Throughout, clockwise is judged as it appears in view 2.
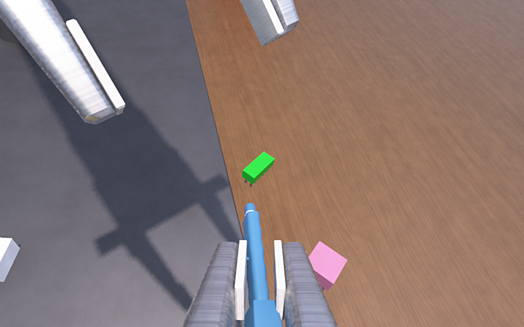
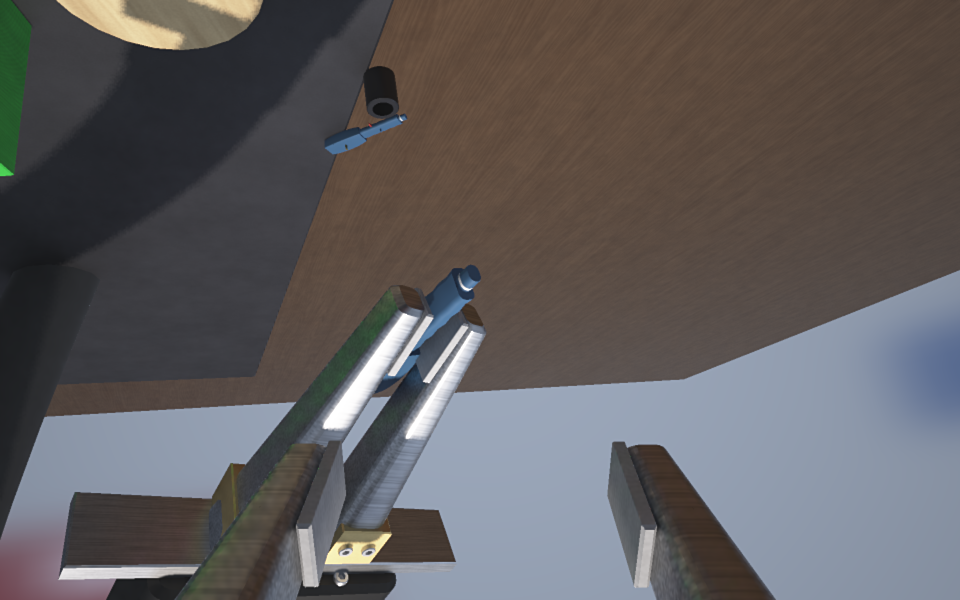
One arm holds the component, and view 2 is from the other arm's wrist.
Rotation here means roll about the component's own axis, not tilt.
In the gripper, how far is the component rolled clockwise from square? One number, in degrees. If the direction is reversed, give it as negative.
-15.2
